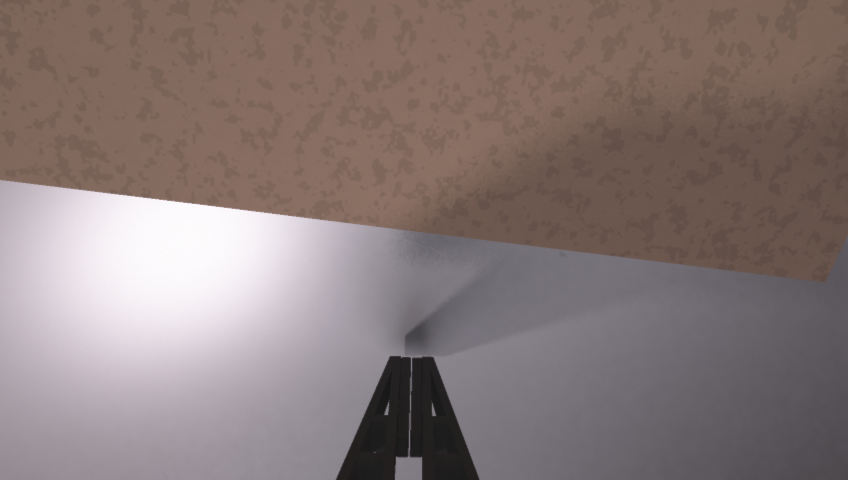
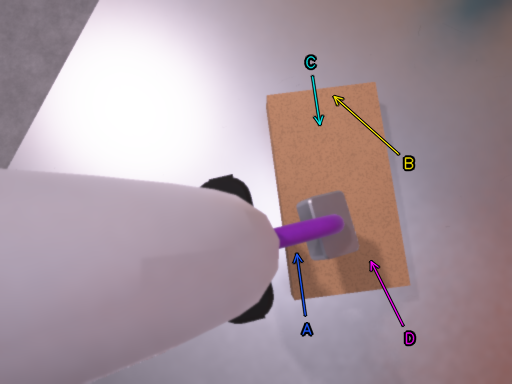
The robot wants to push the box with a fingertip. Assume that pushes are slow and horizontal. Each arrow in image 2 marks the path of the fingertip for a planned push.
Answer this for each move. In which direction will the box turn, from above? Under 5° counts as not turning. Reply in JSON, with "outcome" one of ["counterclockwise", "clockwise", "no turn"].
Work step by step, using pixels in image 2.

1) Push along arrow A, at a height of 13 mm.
Center of mass: [332, 189]
Path: [305, 315] to [296, 254]
Looking along the push, its line passes 45 mm left of the center of mass.
Pushing on the left turns it clockwise.
Answer: {"outcome": "clockwise"}
